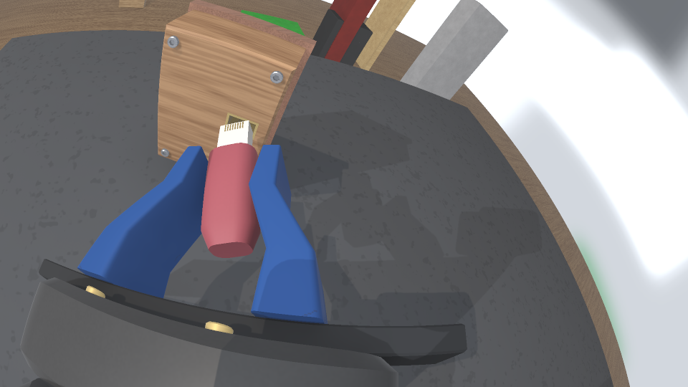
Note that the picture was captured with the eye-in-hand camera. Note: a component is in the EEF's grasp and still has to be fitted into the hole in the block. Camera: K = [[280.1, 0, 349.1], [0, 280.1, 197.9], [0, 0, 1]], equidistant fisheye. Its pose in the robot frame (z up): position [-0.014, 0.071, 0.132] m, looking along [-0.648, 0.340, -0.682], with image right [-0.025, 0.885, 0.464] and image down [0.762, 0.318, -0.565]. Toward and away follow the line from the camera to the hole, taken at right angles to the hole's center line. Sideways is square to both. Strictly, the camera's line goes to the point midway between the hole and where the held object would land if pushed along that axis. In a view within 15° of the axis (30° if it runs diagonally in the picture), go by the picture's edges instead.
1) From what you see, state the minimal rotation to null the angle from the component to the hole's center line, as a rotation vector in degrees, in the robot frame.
[0, -1, -15]
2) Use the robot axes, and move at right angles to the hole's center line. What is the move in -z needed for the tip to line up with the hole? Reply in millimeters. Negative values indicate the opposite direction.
+6.7
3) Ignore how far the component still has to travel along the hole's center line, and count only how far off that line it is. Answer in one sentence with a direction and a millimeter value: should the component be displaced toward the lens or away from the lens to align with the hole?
It should be displaced 6.6 mm away from the lens.
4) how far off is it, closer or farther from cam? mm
closer, 6.6 mm
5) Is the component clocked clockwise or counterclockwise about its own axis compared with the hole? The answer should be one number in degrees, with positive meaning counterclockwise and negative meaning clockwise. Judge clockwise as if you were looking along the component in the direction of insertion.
+27
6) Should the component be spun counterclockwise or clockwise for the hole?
Clockwise
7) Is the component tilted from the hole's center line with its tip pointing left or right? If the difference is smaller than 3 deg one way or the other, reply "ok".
left
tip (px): (236, 128)
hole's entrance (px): (240, 126)
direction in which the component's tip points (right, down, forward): [-0.20, -0.83, 0.52]
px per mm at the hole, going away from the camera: 1.8
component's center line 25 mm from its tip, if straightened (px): (214, 174)
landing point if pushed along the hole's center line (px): (244, 114)
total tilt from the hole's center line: 15 deg
